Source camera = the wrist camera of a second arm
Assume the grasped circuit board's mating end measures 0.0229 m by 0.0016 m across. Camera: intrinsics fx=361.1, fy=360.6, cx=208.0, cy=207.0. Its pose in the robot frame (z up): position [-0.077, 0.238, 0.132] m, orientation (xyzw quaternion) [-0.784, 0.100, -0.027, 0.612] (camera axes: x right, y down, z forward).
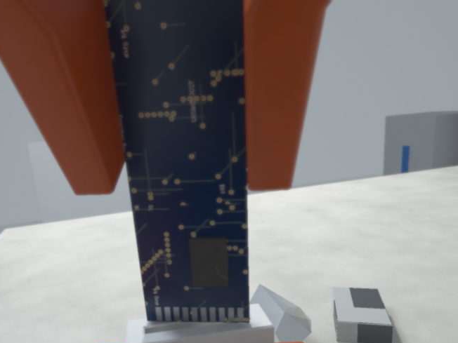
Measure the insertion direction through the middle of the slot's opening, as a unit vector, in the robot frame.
[-0.05, 0.00, -1.00]
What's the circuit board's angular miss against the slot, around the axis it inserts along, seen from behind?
17 degrees clockwise
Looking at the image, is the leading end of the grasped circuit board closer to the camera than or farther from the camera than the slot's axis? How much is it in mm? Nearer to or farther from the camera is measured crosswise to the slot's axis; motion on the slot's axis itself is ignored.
0.4 mm farther
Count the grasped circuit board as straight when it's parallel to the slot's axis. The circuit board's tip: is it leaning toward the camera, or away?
away
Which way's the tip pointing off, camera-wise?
Away from the camera.
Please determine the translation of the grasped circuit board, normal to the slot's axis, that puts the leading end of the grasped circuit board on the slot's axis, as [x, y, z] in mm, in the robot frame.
[0.0, -0.4, 0.0]
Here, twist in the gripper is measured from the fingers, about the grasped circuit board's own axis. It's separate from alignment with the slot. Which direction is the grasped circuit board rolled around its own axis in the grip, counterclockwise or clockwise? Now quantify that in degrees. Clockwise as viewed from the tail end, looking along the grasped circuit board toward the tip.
0°
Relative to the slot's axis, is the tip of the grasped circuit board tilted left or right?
Right
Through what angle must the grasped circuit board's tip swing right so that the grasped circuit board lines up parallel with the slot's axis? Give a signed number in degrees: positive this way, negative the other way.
-2
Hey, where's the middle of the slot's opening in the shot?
x=198, y=322
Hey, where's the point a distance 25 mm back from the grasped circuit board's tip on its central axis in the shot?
x=190, y=216
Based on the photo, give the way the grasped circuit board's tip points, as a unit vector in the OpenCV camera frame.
[0.05, 0.94, 0.34]
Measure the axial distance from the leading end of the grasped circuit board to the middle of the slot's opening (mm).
0.3
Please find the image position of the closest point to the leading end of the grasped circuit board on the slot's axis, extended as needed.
x=198, y=321
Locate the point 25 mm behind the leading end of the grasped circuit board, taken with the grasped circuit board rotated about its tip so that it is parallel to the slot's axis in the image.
x=193, y=212
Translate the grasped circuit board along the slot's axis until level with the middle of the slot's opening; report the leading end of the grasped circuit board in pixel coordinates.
x=198, y=321
